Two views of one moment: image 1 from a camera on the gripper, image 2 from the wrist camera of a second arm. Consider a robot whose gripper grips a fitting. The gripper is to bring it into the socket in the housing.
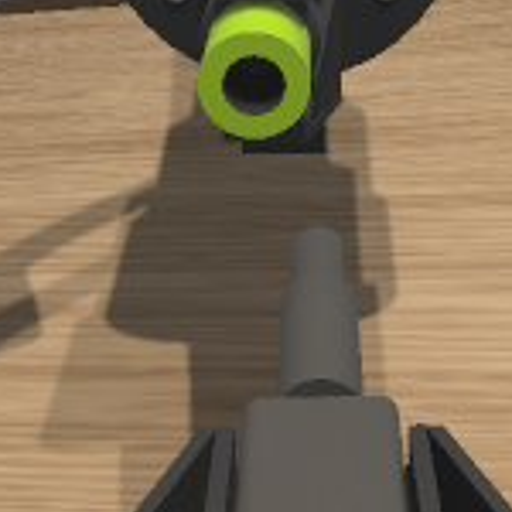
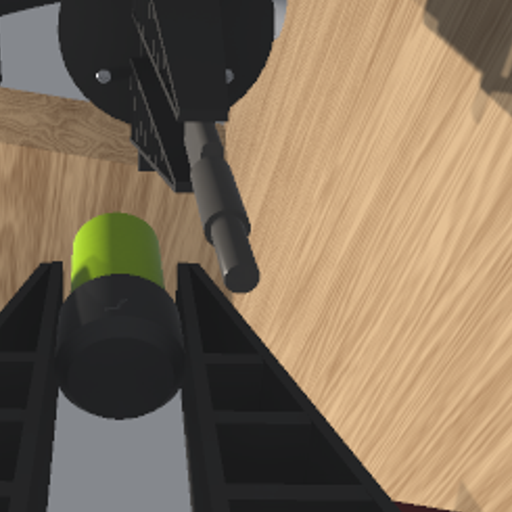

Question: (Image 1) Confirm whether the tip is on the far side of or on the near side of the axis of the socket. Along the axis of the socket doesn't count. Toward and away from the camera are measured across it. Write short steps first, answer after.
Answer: Image 1: tip at (318, 247), socket at (254, 85)
Image 2: tip at (242, 279), socket at (116, 249)
Let g be the gap along the axis, d the offset away from image 1's camera, and s the offset to the right in image 1
s ≈ 9.1 mm
In image 1 it looks 19.8 mm out along the axis: 0.34 g + 0.94 d - 0.09 s = 19.8
In image 2 it looks -5.7 mm out along the axis: 0.57 g + 0.02 d - 0.82 s = -5.7
Solving: g = 2.4 mm, d = 21.1 mm
Answer: far side
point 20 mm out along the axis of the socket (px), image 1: (246, 146)
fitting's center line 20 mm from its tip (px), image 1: (319, 328)
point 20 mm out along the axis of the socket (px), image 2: (113, 187)
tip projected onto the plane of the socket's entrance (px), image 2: (244, 287)
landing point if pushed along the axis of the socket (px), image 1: (317, 239)
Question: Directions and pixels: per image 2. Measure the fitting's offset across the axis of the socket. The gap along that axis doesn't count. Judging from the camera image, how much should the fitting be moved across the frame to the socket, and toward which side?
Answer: 20.0 mm toward the left
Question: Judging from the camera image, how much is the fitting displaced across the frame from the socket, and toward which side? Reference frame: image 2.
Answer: 20.0 mm toward the right
